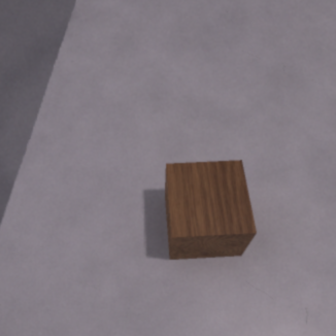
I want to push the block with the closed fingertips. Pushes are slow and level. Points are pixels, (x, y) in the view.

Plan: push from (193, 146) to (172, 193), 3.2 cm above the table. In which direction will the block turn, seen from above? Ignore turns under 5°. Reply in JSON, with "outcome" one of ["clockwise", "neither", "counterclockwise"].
{"outcome": "counterclockwise"}
